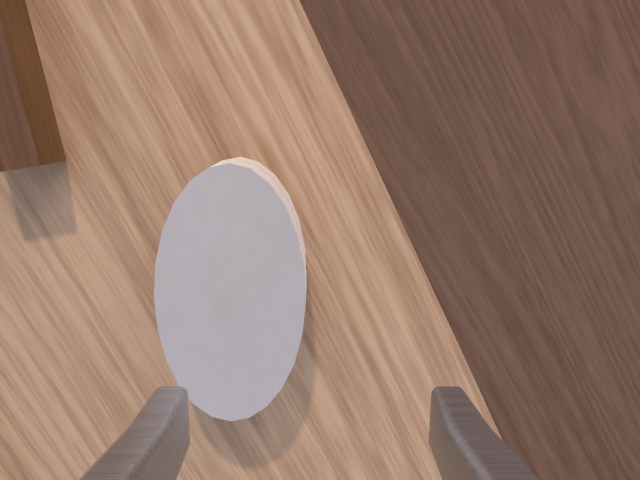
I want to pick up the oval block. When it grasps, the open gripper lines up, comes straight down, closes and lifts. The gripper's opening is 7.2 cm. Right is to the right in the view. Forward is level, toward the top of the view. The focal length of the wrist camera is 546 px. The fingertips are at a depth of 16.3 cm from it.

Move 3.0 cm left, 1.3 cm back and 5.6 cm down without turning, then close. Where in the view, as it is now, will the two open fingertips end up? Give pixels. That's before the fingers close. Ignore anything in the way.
[145, 372] and [324, 372]

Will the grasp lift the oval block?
Yes.

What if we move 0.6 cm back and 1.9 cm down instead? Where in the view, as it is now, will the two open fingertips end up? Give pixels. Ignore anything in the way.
[202, 403] and [416, 403]

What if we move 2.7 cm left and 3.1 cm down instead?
[129, 370] and [334, 370]
